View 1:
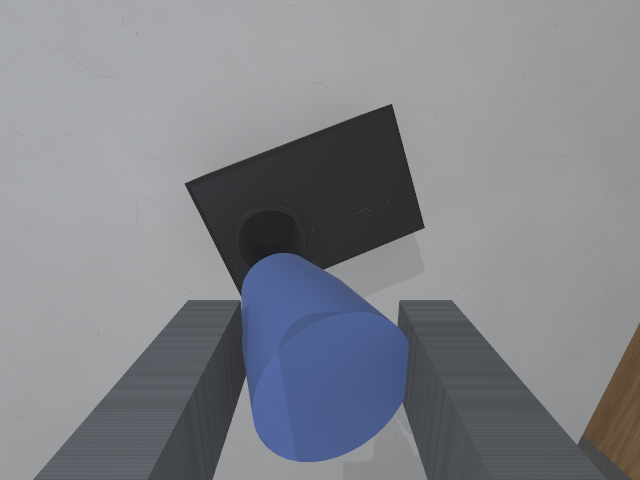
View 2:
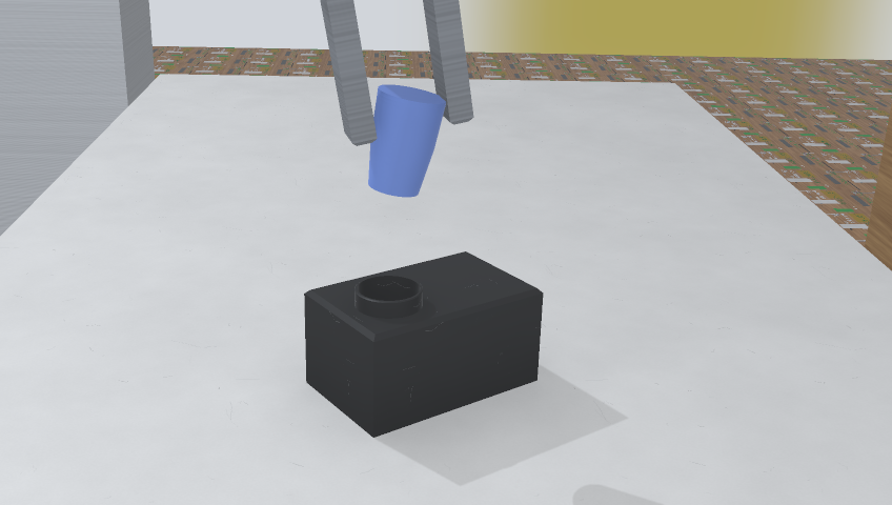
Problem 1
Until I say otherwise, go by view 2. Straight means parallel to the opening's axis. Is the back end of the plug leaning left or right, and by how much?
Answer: Right, 10°
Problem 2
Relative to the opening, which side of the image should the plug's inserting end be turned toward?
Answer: Right
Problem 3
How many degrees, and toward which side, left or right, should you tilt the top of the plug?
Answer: 10 degrees, left
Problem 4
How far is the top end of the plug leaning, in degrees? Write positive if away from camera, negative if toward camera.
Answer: +2°
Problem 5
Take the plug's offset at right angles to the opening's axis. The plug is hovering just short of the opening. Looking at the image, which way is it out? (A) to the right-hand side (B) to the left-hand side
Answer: A
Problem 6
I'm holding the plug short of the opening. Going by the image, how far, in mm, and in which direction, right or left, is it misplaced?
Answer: 1 mm, right
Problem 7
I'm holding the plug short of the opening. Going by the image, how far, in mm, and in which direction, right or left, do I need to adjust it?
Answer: 1 mm, left
